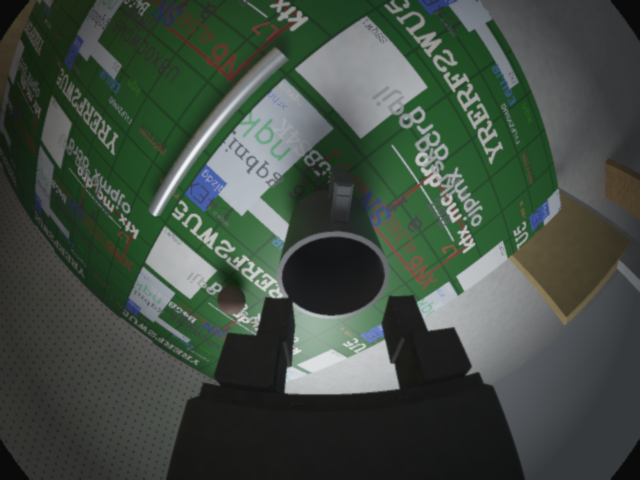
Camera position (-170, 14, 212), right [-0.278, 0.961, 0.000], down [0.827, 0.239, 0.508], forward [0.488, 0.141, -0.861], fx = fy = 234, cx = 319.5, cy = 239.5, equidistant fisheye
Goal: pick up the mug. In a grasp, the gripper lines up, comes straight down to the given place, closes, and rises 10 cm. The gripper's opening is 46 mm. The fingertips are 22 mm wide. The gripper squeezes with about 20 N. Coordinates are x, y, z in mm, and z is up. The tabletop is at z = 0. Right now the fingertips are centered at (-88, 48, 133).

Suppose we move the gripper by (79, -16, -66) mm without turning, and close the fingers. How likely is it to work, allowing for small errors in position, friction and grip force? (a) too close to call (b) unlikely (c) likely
b
